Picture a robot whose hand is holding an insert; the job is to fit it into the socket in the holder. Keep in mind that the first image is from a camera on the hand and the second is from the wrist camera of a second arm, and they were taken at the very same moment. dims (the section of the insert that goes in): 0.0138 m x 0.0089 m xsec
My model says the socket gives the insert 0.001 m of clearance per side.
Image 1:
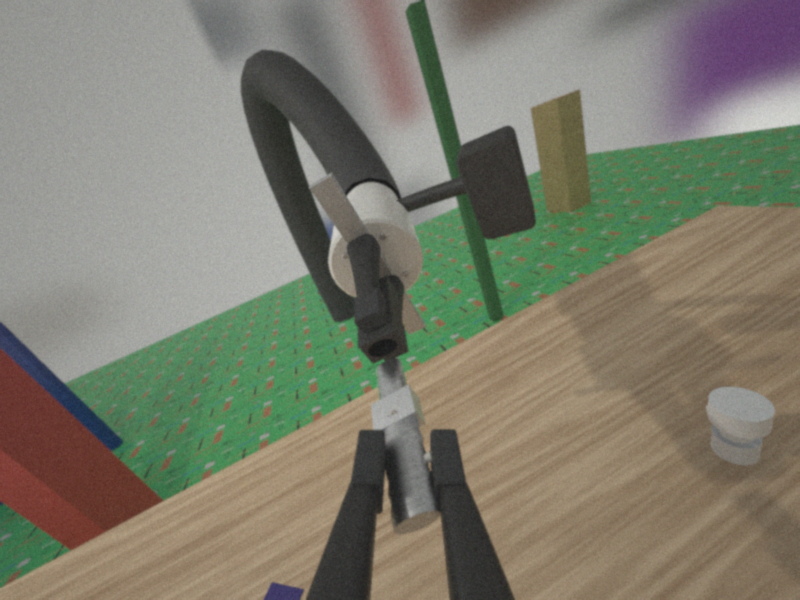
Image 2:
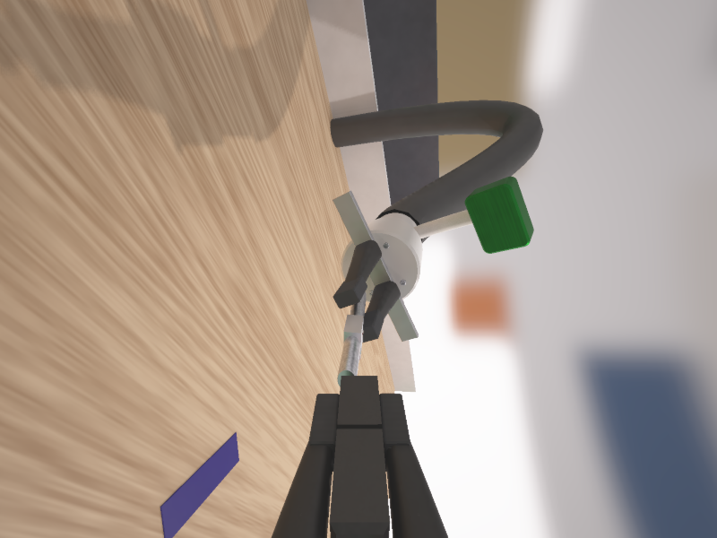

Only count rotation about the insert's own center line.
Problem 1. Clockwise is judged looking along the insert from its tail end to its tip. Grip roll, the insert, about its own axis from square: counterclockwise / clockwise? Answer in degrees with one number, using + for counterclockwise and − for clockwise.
29
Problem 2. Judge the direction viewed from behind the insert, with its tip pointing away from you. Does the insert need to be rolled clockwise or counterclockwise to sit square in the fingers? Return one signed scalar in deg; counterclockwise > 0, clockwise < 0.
-29
